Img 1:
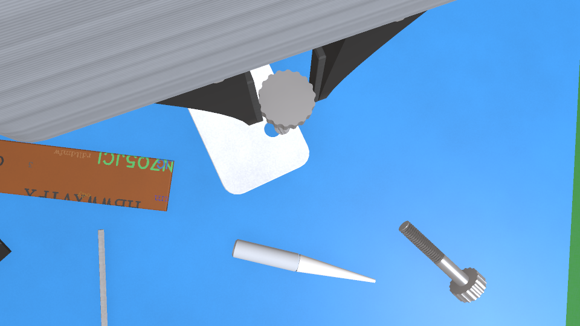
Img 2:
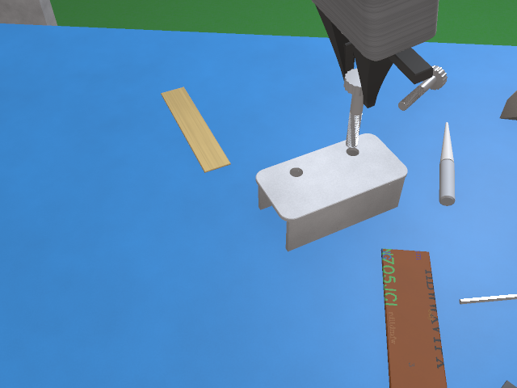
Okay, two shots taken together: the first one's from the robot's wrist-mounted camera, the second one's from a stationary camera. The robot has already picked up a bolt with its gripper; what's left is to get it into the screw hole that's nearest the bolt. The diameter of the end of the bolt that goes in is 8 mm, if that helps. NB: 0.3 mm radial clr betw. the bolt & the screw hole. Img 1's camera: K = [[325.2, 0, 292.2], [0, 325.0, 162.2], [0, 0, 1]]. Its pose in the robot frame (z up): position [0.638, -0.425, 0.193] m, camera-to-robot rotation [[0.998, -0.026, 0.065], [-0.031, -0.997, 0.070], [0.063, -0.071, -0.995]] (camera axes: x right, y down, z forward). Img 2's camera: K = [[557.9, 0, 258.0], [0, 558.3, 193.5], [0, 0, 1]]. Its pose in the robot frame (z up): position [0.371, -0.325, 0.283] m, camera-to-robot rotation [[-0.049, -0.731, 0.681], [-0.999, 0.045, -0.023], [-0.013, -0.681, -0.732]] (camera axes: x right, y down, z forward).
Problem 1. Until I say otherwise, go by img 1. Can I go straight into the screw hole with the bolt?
No. Shift the bolt 4.6 mm to the left and 0.5 mm toward the bottom of the picture. Then guide it straight in.
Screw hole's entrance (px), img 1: [272, 128]
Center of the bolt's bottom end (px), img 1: [282, 126]
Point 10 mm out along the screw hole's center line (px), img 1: [272, 124]
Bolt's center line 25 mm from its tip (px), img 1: [283, 116]
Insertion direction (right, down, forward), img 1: [-0.06, 0.07, 1.00]
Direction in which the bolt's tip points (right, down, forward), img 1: [-0.06, 0.07, 1.00]
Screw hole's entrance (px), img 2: [352, 151]
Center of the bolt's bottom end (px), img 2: [351, 144]
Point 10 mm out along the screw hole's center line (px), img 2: [354, 140]
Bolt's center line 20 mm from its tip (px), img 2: [354, 120]
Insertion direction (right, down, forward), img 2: [0.01, 0.68, 0.73]
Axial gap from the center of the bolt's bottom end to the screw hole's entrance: 2.3 mm
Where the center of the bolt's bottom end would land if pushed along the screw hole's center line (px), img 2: [350, 147]
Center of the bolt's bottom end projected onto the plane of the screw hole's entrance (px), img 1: [281, 127]
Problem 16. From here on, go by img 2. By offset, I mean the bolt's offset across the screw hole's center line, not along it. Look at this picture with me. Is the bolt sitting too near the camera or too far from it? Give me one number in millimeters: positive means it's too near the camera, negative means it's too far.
-4.4 mm
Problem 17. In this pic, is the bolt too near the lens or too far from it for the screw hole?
Too far
